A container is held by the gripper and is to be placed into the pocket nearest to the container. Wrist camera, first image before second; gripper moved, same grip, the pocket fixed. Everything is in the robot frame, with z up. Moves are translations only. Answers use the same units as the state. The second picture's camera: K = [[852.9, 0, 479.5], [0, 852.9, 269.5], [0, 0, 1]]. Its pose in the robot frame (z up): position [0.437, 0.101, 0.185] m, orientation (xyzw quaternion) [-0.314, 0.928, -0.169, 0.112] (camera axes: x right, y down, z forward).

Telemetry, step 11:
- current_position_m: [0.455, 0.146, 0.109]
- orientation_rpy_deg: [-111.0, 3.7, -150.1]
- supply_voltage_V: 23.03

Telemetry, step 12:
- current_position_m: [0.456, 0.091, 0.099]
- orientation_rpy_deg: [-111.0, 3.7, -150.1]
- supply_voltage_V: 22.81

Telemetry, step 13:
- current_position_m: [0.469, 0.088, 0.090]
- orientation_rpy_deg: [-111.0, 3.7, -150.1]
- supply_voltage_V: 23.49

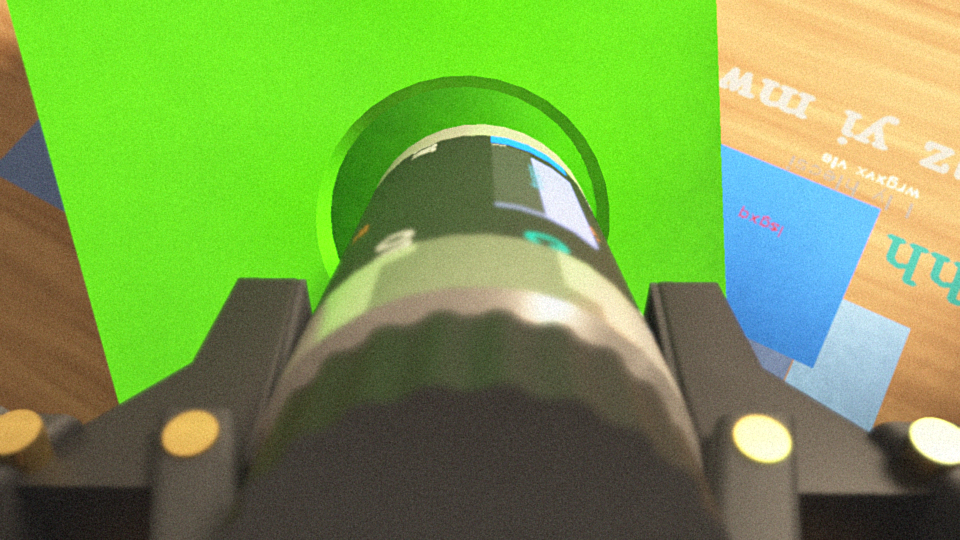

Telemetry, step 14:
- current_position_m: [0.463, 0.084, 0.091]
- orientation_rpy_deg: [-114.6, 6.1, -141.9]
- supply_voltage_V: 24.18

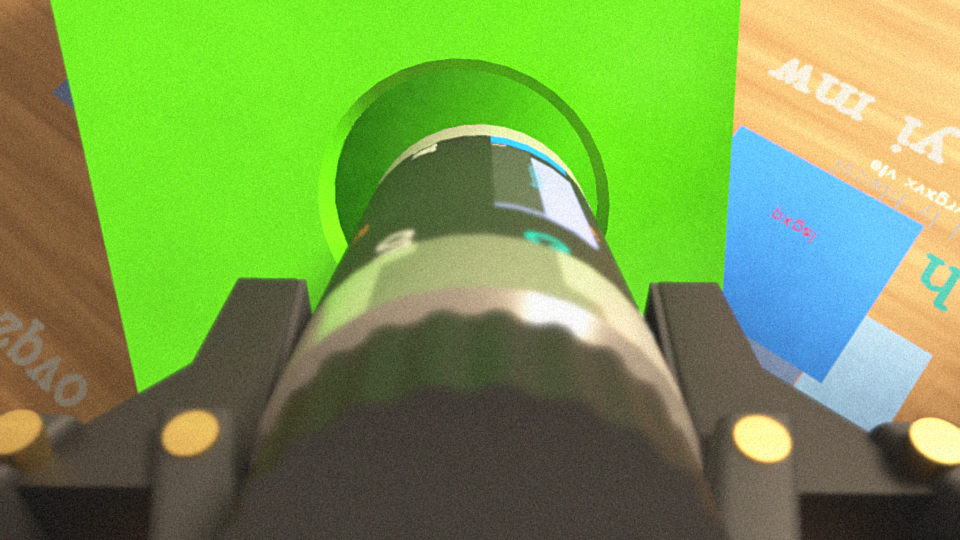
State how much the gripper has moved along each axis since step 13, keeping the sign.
[-0.006, -0.004, 0.001]

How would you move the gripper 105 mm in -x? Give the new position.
[0.358, 0.084, 0.091]
